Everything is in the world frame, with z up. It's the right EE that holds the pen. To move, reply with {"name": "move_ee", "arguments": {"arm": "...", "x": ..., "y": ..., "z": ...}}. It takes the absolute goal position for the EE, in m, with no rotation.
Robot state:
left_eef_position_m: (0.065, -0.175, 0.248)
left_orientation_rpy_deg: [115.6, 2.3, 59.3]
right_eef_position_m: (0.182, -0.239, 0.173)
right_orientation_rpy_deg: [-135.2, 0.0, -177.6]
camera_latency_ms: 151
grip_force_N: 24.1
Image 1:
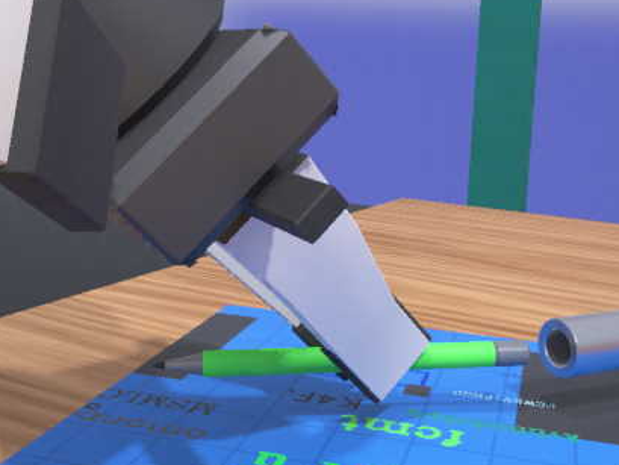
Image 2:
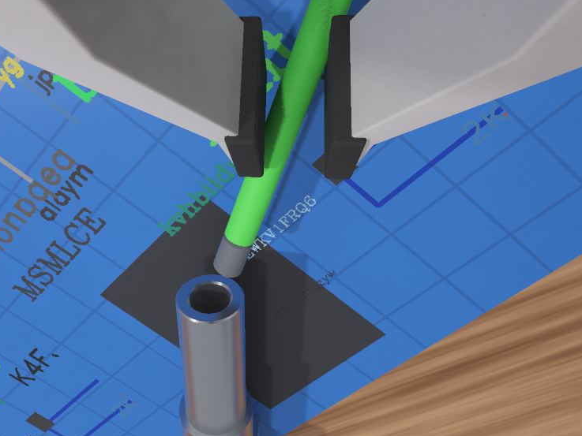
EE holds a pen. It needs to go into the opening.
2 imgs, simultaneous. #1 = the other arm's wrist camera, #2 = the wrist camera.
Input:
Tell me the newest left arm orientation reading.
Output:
[115.6, 2.3, 59.3]
